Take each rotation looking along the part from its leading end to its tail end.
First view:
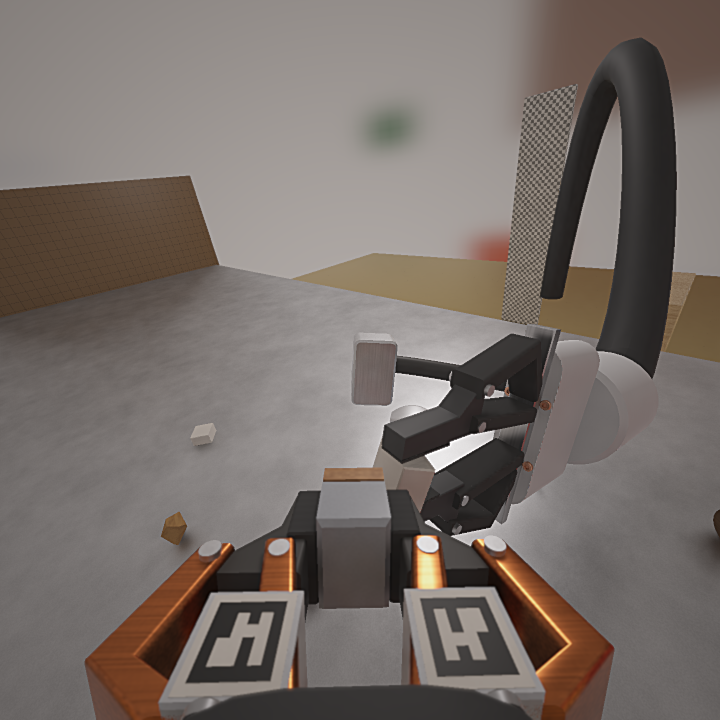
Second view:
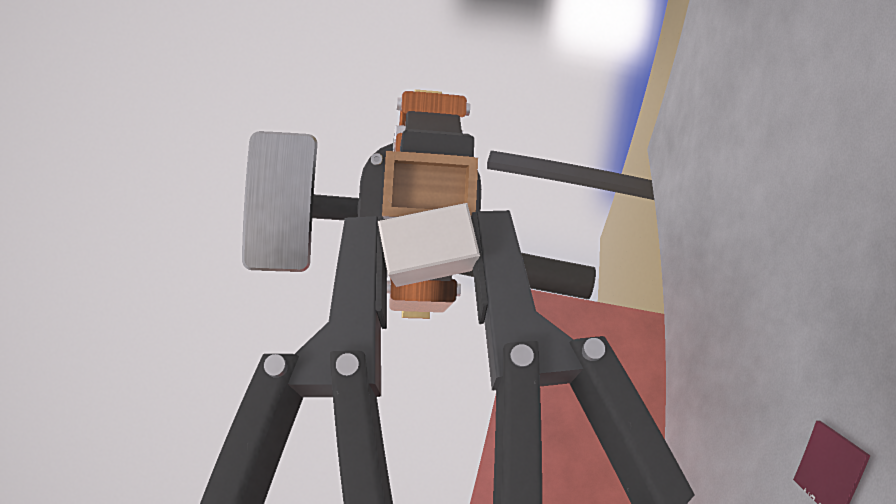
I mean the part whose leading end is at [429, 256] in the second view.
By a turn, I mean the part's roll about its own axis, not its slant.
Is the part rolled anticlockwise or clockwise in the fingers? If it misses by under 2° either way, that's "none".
clockwise
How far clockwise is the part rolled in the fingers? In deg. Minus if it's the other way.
9
